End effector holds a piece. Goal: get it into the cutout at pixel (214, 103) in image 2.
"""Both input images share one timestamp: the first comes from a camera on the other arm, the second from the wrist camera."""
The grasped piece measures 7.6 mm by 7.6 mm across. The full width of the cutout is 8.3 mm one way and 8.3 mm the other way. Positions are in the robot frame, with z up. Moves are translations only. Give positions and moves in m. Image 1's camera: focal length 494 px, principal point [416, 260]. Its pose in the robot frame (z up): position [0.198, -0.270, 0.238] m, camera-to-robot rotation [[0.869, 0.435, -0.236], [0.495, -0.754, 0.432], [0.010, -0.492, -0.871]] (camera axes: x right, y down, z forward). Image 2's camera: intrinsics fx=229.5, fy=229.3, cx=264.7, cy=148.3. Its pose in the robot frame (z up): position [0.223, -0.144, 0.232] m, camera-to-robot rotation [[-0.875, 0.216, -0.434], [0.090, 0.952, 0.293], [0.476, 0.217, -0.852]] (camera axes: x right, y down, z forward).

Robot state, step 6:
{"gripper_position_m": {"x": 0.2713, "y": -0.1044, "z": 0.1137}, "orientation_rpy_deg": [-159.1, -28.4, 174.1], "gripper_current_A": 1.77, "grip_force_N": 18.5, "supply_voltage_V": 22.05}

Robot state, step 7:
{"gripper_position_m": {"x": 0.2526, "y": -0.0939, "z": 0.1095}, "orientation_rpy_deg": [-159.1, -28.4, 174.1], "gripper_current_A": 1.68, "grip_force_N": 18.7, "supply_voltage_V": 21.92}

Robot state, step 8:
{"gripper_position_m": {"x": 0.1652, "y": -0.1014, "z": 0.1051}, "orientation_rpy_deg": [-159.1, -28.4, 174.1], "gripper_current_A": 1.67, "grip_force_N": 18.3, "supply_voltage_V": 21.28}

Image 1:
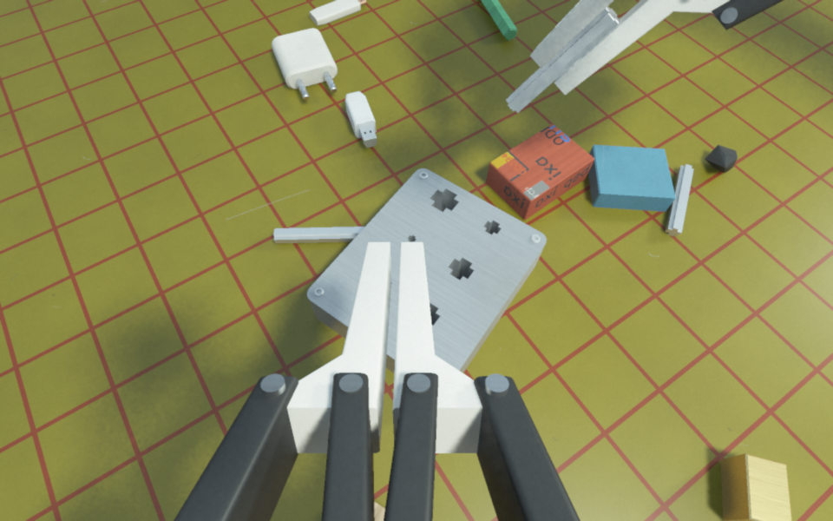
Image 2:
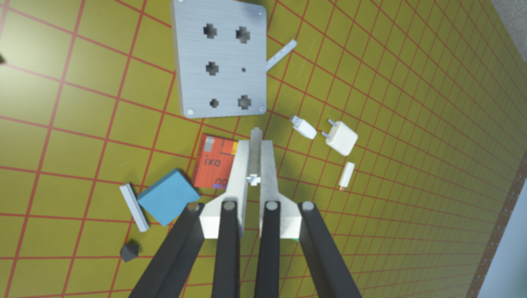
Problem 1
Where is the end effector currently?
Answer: {"x": 0.1652, "y": -0.1014, "z": 0.1051}

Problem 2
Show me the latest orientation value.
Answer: [-159.1, -28.4, 174.1]

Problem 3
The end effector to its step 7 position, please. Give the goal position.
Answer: {"x": 0.2526, "y": -0.0939, "z": 0.1095}

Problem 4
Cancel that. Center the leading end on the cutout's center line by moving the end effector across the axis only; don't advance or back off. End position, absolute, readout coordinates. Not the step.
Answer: {"x": 0.1745, "y": -0.1195, "z": 0.1051}
